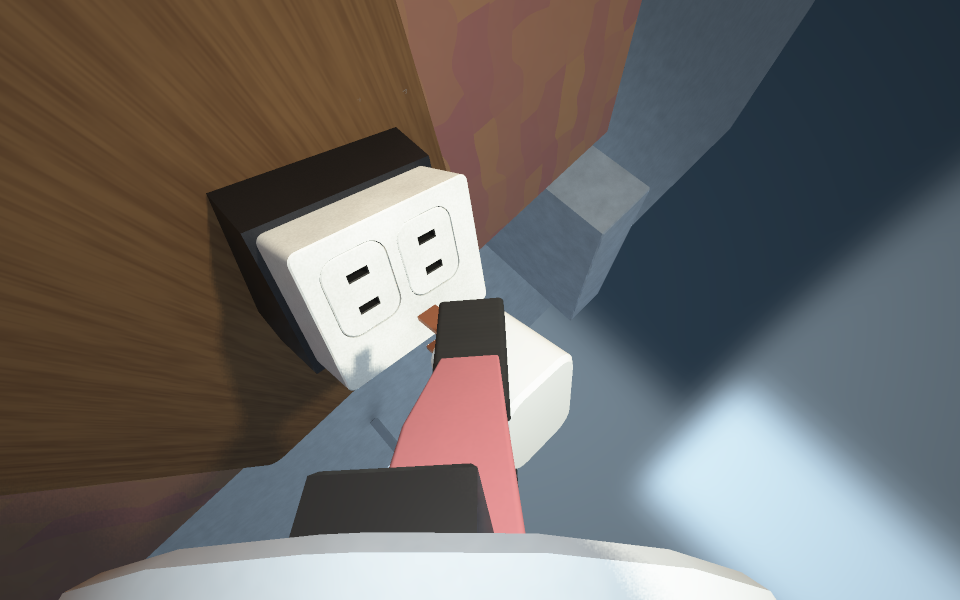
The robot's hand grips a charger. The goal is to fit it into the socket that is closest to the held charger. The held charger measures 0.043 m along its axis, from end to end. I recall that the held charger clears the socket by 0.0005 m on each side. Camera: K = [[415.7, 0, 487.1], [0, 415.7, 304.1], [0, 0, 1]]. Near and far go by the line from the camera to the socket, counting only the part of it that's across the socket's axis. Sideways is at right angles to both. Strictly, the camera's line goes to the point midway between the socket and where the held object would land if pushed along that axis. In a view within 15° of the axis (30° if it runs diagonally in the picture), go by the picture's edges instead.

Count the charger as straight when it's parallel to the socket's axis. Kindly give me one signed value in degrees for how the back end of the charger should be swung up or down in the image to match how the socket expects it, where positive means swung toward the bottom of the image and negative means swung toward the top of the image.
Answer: -7°

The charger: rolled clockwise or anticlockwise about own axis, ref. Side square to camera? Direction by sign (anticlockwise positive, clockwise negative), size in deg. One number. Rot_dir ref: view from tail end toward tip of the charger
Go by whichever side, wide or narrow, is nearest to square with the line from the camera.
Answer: -24

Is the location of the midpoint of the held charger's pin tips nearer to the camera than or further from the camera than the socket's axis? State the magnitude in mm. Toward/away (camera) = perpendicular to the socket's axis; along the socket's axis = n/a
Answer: further, 1.0 mm

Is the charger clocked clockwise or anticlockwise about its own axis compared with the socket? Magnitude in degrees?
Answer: anticlockwise, 4°

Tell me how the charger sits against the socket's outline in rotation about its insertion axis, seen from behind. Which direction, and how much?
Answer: Counterclockwise, 4 degrees

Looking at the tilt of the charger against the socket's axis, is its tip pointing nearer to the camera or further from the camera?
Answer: nearer

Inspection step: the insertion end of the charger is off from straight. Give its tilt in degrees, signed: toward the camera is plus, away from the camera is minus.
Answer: 5°

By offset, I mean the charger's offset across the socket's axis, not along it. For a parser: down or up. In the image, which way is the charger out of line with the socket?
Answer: up

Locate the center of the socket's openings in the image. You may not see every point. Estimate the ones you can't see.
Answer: (364, 290)

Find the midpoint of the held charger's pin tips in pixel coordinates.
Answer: (430, 326)

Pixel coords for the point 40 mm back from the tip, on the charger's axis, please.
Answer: (534, 410)

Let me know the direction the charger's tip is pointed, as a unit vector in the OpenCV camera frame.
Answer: [-0.69, -0.46, 0.56]

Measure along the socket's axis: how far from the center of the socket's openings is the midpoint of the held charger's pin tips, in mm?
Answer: 34.2 mm

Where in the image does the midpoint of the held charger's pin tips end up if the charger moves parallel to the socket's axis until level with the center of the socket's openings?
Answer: (367, 289)

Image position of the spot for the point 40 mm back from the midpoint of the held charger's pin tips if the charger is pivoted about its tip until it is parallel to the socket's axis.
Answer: (539, 390)

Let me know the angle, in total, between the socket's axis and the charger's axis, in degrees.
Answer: 8°
